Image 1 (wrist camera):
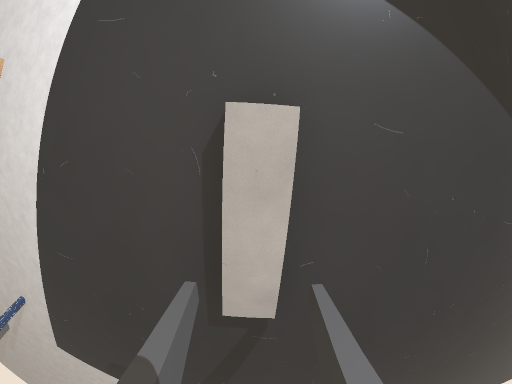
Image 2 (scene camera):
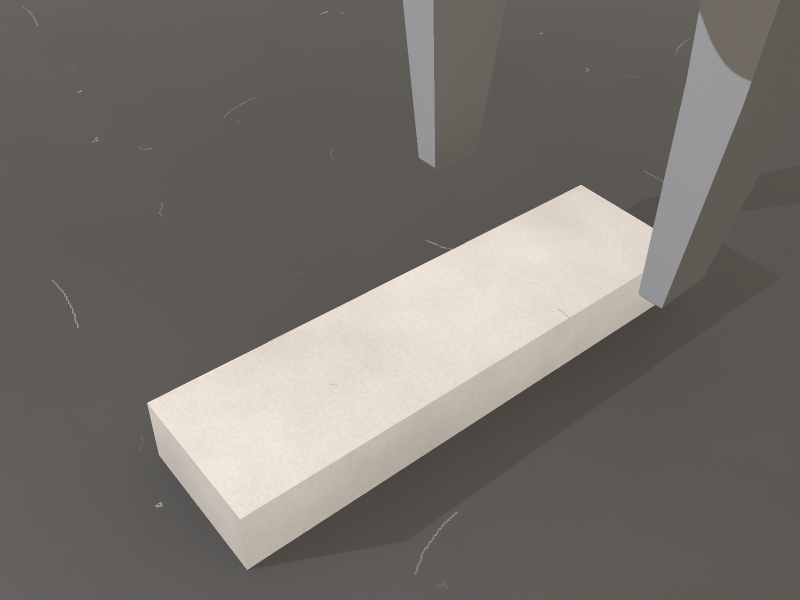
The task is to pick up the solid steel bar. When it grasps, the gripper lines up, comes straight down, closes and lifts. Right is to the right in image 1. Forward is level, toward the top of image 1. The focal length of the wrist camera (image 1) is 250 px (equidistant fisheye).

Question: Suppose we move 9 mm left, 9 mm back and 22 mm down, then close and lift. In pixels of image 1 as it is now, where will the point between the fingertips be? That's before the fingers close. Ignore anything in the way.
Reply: (240, 281)

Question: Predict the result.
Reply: It swings in the fingers, since they grip too far from its center of mass.
